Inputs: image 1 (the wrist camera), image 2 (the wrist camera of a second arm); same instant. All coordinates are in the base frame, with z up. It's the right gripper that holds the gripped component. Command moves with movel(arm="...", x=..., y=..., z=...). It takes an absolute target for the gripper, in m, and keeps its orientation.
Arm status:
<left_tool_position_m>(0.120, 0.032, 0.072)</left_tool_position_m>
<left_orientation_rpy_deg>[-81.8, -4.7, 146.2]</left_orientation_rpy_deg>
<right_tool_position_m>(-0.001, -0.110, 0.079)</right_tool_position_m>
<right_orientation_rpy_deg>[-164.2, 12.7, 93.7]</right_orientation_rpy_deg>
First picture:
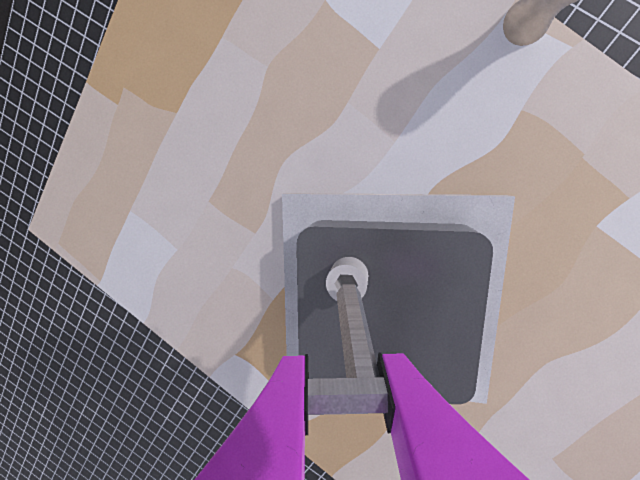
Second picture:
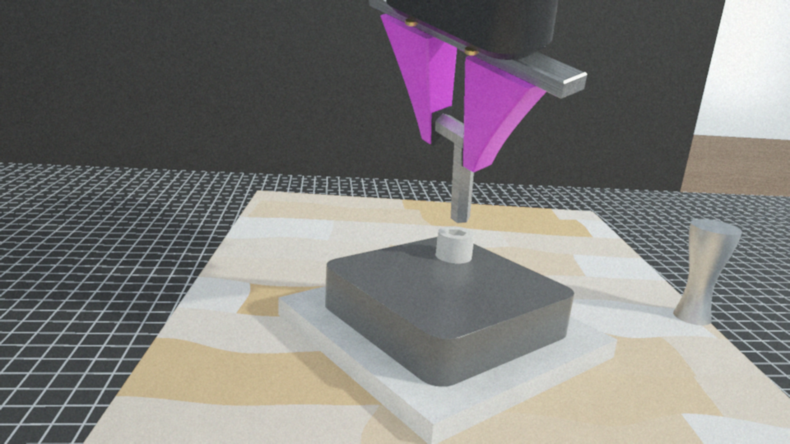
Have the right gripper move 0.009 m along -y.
movel(arm="right", x=-0.001, y=-0.119, z=0.079)
